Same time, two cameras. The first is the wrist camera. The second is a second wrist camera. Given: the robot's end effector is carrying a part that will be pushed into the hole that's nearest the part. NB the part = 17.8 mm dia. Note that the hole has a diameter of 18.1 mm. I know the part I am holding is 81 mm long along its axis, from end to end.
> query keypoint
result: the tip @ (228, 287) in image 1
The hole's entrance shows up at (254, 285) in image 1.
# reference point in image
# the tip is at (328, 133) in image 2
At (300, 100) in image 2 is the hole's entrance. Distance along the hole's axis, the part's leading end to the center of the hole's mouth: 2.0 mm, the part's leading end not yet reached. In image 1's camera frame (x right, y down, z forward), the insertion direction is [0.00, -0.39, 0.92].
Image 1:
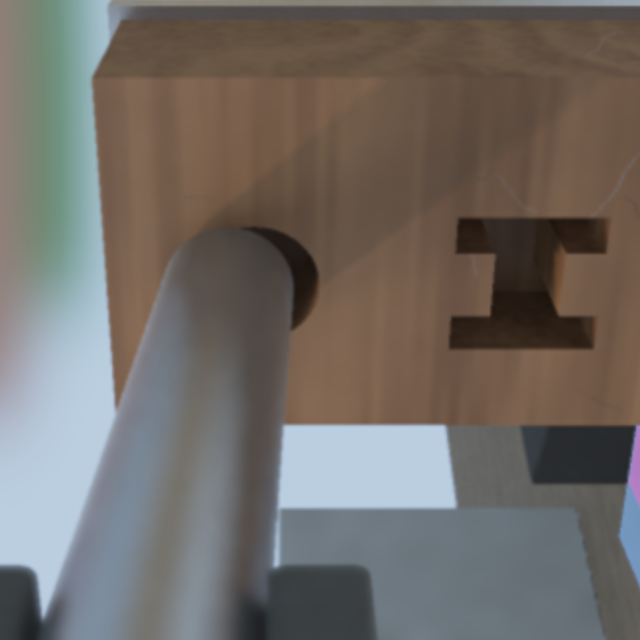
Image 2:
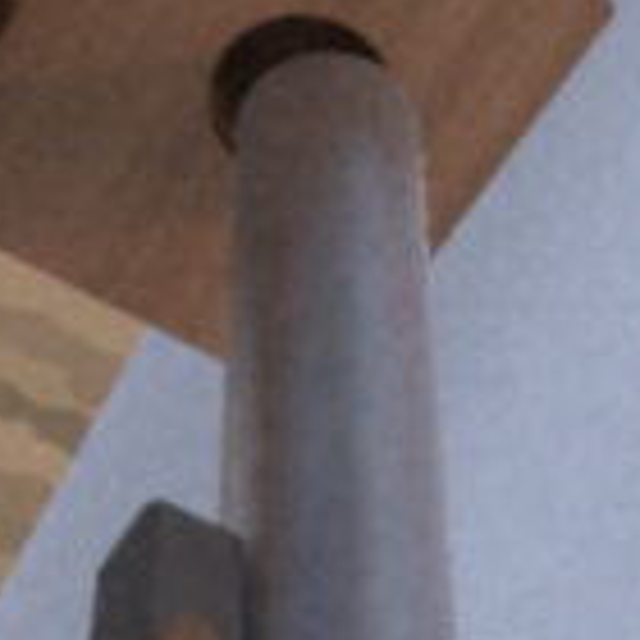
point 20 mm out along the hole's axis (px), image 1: (251, 364)
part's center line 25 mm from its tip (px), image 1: (210, 377)
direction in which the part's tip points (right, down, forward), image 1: [0.04, -0.32, 0.95]
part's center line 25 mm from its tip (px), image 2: (330, 287)
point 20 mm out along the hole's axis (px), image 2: (301, 201)
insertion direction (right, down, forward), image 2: [-0.03, -0.57, 0.82]
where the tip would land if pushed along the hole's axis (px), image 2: (327, 123)
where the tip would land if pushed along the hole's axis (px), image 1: (229, 280)
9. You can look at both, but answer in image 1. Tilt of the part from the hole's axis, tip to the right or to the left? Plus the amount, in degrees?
3° right
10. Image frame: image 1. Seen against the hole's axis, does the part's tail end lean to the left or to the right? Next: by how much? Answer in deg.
3° left
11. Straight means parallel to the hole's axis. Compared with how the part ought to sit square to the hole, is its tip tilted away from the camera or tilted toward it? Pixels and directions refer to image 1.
Away from the camera
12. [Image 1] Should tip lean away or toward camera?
toward
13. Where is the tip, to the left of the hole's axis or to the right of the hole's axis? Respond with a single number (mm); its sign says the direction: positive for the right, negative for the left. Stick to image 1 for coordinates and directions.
-3.6
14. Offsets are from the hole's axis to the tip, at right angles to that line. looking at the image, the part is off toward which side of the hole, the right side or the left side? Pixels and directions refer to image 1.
the left side
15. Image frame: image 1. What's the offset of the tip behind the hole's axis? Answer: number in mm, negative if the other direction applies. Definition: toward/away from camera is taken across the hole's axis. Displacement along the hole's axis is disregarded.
-0.5
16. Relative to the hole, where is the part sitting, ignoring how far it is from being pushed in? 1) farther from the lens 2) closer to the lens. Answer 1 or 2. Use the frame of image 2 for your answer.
1
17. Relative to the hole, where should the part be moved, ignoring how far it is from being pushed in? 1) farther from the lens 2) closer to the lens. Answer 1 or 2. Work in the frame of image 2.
2
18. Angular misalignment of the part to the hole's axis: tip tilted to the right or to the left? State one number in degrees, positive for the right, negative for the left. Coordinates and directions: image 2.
0
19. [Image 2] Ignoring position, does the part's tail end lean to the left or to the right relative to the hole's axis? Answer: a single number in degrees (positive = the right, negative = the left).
0
